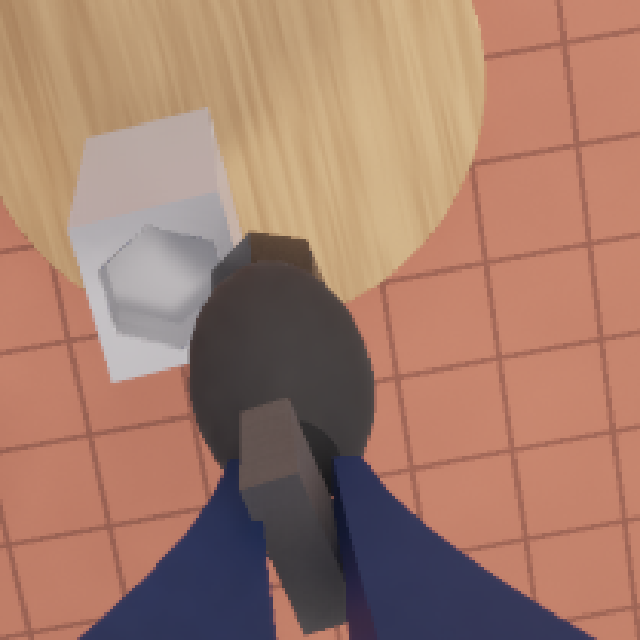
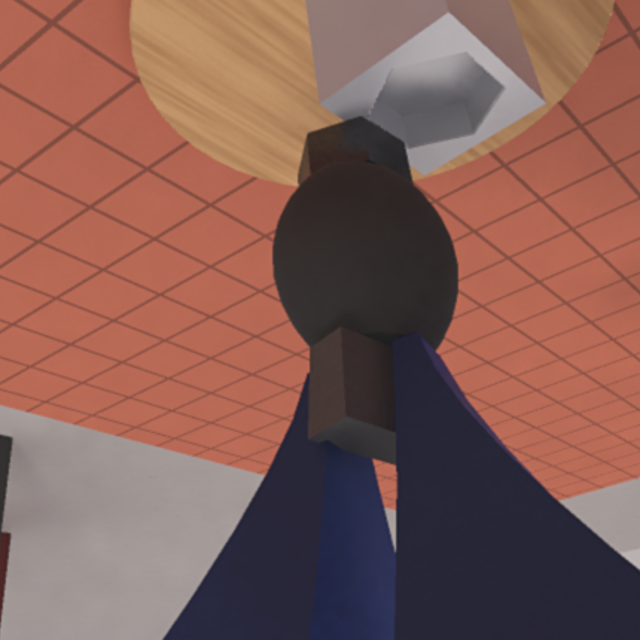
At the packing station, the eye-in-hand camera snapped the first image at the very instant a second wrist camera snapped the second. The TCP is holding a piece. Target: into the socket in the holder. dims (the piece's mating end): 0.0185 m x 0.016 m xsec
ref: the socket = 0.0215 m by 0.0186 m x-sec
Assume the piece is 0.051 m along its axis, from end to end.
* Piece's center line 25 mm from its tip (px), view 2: (367, 278)

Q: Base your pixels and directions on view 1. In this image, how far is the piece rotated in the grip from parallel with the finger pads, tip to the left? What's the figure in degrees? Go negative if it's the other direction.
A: 0
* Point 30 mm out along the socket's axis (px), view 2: (476, 267)

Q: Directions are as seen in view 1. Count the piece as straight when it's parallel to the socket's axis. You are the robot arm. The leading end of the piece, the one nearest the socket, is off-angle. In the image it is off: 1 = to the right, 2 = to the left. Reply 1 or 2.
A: 1

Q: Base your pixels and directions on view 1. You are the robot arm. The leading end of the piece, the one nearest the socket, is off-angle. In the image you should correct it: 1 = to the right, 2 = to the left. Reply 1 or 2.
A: 2
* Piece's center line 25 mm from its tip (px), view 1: (281, 389)
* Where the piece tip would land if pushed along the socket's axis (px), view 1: (268, 273)

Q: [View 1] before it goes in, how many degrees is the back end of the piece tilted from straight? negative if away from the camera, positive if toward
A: -6°

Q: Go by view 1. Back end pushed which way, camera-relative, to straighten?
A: Toward the camera.

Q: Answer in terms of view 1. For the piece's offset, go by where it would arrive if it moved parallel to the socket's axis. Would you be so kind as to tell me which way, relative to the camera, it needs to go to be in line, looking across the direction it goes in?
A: Away from the camera
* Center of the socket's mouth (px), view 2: (435, 103)

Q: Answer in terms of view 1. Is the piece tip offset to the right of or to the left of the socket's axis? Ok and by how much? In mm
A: 16.5 mm right

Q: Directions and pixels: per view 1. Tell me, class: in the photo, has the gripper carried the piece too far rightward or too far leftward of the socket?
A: It has carried it too far rightward.
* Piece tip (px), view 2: (349, 155)

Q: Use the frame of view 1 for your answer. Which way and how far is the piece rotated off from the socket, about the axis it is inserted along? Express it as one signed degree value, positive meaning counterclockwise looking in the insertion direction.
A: +7°

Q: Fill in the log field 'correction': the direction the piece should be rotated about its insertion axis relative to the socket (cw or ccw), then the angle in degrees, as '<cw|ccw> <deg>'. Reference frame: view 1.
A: cw 7
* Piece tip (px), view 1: (268, 277)
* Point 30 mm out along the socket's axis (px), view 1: (164, 408)
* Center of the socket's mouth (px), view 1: (164, 288)
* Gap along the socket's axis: 1.2 mm
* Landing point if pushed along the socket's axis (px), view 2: (348, 150)

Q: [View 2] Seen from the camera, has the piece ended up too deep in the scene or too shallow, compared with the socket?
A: Too deep
